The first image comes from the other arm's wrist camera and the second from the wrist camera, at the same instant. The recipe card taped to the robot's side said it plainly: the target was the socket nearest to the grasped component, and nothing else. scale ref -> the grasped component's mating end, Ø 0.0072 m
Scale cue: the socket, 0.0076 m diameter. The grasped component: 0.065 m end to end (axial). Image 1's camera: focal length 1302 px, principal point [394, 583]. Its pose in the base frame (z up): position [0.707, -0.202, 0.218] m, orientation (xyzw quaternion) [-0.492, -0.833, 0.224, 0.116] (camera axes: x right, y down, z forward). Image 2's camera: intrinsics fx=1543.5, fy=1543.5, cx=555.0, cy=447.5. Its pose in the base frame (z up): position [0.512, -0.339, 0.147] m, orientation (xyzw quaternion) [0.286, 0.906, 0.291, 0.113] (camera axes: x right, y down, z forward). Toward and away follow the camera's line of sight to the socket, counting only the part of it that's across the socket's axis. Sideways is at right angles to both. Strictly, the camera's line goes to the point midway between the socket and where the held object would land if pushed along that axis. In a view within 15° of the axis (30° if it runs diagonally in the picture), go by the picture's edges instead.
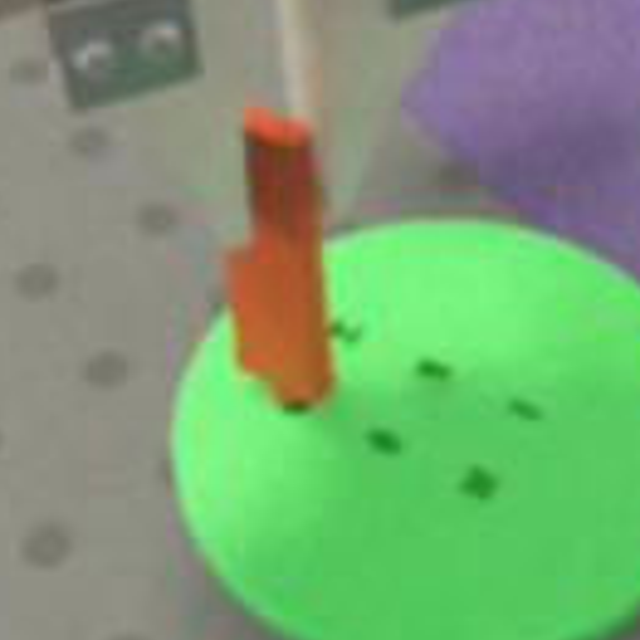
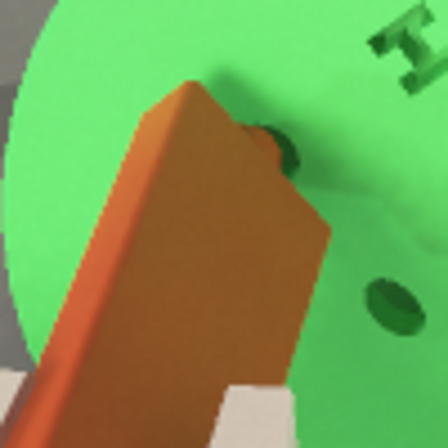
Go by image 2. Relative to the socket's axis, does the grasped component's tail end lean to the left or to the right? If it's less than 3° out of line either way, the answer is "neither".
neither
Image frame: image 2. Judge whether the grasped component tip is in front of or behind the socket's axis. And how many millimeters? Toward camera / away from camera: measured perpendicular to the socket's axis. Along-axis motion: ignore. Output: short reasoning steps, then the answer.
Image 2: tip at [246, 156], socket at [261, 159]
Image 1: tip at [286, 392], socket at [294, 401]
Let g be the gap along the axis, d the offset away from image 2's camera, and s the offset to the right in image 2
s ≈ -1.5 mm
In image 2 it looks 0.4 mm out along the axis: 0.48 g + 0.88 d + 0.01 s = 0.4
In image 1 it looks 2.0 mm out along the axis: 0.61 g - 0.78 d - 0.16 s = 2.0
Solving: g = 2.1 mm, d = -0.6 mm
Answer: In front, 0.6 mm
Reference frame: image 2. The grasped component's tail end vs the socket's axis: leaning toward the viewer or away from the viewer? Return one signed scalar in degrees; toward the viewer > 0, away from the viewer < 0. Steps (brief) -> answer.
Tip at [246, 156]
30 mm back along its center line: [192, 303]
If it were straight, that would be at [174, 315]
The difference has a component of 18.0 px toward the viewer
At about 9.92 px/mm, that's 18.0 / 9.92 = 1.8 mm
Its tail end leans asin(1.8 / 30) = 3° that way, so its tip points away from the viewer
Answer: 3
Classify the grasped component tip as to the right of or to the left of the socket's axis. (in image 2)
Left
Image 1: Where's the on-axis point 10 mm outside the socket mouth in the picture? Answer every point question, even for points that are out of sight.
[290, 370]
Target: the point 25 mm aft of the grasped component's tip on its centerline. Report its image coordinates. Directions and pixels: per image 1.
[278, 302]
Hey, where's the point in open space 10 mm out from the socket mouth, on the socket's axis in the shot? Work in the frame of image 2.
[241, 205]
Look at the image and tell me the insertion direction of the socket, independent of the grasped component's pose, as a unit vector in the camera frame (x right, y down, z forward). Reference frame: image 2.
[0.04, -0.59, 0.80]
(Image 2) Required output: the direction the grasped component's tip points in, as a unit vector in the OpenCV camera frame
[-0.02, -0.56, 0.83]
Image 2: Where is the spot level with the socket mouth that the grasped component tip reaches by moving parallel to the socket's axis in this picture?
[250, 147]
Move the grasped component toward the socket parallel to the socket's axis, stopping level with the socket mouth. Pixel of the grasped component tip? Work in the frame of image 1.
[287, 398]
